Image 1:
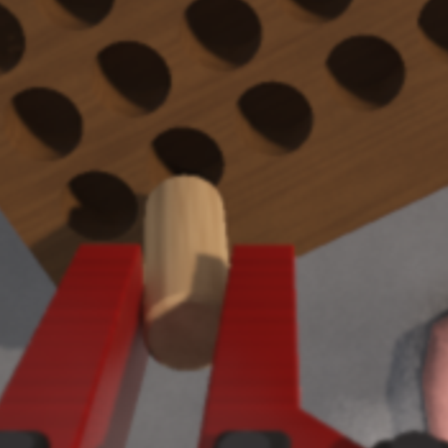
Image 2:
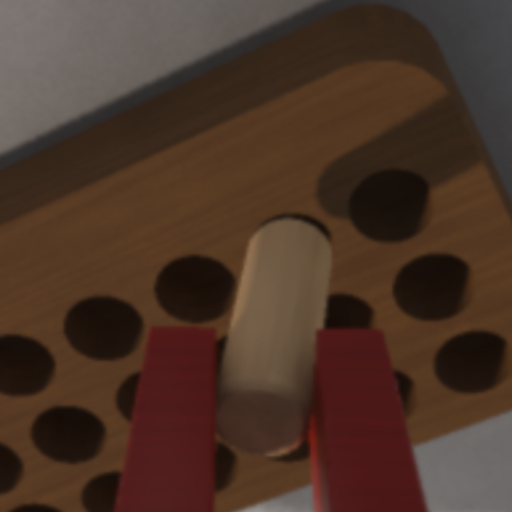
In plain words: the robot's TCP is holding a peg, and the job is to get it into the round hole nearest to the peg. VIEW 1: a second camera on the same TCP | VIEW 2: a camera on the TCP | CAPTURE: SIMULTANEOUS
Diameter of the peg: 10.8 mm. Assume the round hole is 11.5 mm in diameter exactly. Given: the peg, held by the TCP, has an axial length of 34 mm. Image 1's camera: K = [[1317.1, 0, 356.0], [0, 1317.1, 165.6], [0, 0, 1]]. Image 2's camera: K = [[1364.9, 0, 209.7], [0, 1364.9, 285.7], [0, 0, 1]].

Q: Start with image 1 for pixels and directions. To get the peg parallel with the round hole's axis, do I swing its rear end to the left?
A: yes

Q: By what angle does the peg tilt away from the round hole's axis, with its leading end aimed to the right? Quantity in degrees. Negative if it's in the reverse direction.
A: -7

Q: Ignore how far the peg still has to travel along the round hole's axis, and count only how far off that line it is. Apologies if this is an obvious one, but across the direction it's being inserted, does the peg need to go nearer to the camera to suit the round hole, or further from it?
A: nearer

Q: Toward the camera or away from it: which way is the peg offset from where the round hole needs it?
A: Away

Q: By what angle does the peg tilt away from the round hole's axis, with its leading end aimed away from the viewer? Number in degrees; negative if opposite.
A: 2

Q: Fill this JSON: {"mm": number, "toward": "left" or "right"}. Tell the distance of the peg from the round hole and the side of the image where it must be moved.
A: {"mm": 1.7, "toward": "left"}

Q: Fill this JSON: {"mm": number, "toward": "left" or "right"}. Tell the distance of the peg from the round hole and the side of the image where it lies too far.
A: {"mm": 1.7, "toward": "right"}
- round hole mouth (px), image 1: (184, 163)
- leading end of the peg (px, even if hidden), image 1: (184, 208)
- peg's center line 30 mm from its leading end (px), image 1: (188, 318)
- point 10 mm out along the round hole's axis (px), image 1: (176, 193)
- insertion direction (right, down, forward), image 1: [0.00, -0.42, 0.91]
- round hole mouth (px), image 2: (291, 249)
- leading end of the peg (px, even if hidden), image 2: (290, 251)
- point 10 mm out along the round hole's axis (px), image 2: (294, 292)
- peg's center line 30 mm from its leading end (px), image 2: (263, 400)
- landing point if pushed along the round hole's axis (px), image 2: (288, 224)
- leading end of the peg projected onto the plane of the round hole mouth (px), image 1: (189, 188)
